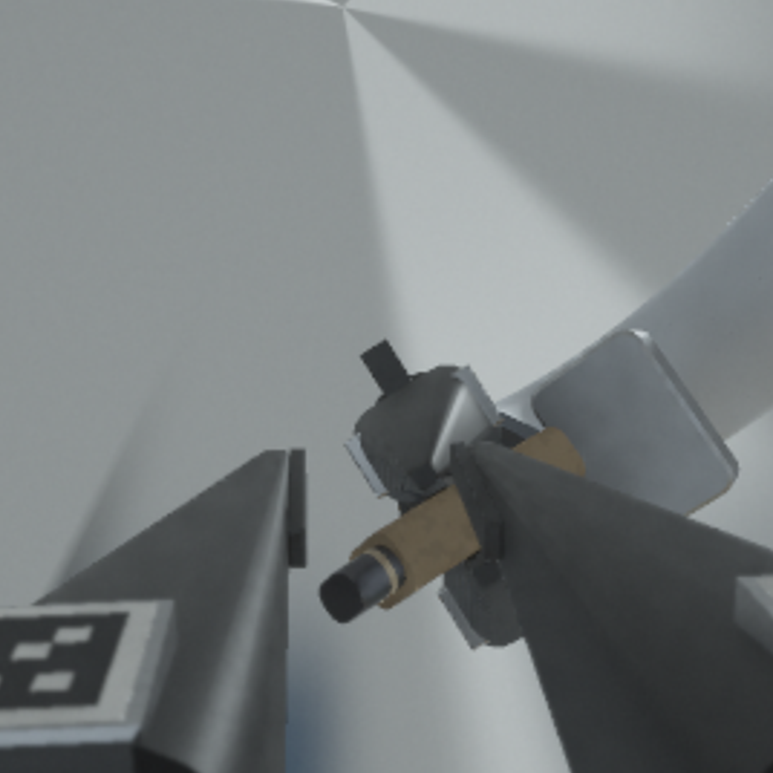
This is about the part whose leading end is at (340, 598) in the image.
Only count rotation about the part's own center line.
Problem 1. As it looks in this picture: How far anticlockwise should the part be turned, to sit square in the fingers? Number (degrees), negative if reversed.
-5
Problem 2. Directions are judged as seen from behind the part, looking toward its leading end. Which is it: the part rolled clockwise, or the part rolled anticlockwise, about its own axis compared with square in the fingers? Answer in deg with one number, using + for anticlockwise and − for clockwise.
-5
